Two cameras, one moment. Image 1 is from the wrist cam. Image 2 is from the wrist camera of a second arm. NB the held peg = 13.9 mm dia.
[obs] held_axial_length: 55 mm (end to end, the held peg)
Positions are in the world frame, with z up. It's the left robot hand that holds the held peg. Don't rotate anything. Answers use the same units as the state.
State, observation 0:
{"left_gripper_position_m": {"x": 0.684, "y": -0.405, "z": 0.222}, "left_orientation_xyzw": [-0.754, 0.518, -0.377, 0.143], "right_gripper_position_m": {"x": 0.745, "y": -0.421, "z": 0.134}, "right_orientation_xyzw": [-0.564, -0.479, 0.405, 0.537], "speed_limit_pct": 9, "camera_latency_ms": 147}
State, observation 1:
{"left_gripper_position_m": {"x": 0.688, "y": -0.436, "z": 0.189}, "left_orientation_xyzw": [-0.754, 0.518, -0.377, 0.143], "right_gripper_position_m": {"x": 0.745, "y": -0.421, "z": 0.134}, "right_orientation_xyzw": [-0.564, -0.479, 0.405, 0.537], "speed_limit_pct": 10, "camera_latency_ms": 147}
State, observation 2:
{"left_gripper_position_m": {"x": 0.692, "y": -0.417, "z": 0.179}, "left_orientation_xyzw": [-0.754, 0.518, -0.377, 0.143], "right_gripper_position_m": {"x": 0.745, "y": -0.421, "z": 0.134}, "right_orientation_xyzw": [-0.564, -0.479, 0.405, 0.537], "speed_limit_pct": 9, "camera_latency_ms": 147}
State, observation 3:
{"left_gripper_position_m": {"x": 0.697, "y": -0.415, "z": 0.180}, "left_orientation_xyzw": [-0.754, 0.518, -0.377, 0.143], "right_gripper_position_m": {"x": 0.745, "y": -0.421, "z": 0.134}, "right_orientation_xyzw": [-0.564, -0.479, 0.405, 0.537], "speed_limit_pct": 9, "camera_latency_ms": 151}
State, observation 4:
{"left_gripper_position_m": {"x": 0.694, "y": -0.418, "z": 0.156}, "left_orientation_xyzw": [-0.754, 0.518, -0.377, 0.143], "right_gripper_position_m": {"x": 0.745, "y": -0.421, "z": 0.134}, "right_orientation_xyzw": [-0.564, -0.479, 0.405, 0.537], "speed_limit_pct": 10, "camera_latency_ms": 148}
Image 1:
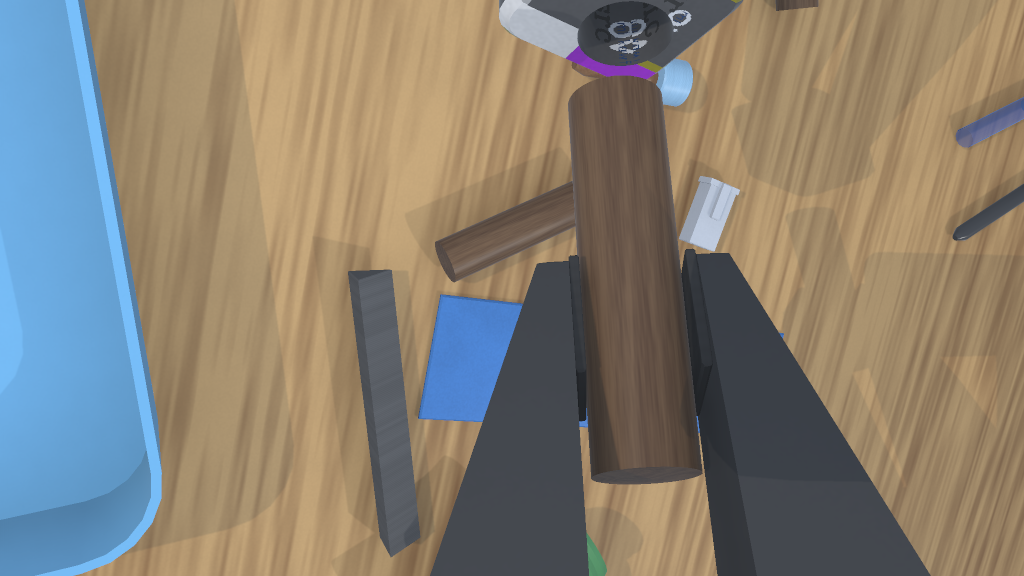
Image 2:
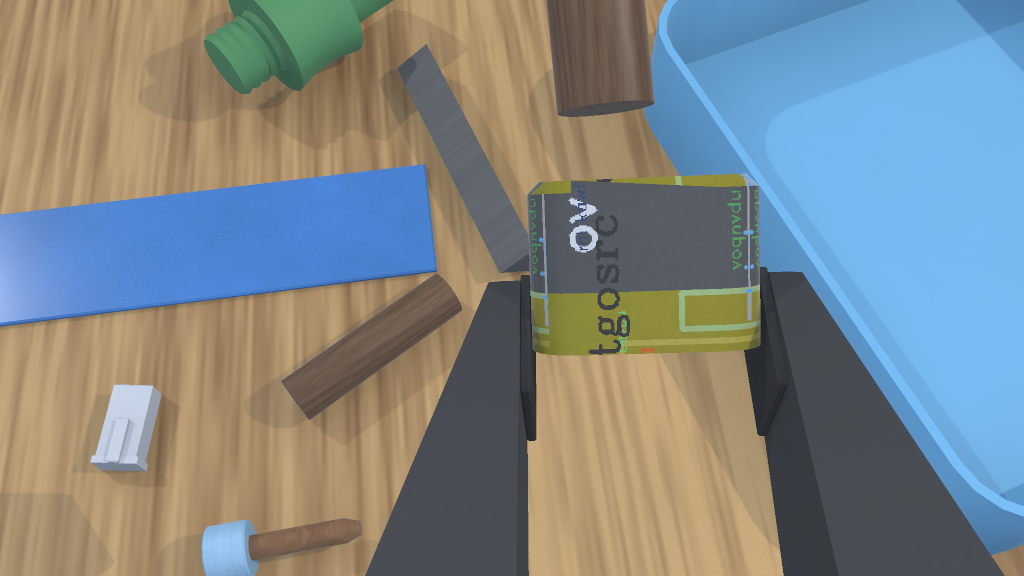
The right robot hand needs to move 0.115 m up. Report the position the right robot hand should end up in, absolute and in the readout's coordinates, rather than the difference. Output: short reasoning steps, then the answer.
Now at {"x": 0.745, "y": -0.421, "z": 0.134}
Move by {"x": 0.000, "y": 0.000, "z": 0.115}
x: 0.745 + 0.000 = 0.745
y: -0.421 + 0.000 = -0.421
z: 0.134 + 0.115 = 0.249
=> {"x": 0.745, "y": -0.421, "z": 0.249}
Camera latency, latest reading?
148 ms
